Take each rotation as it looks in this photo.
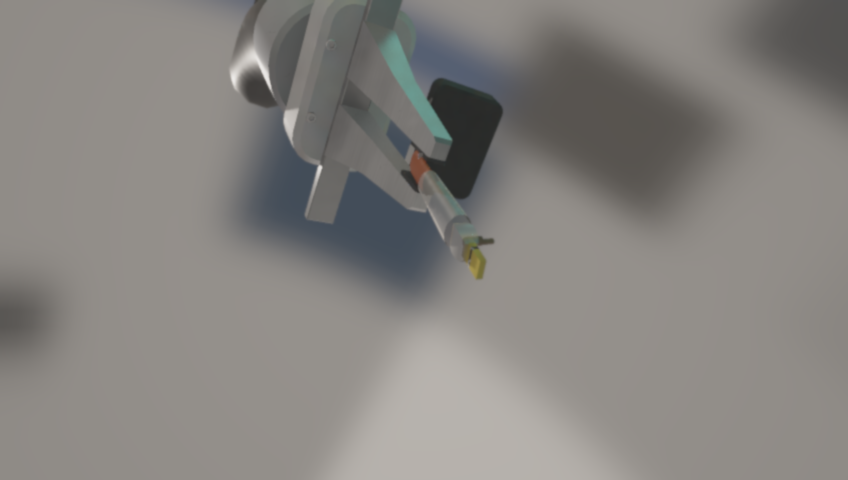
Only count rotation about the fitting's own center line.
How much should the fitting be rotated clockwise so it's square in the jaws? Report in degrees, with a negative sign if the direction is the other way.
16
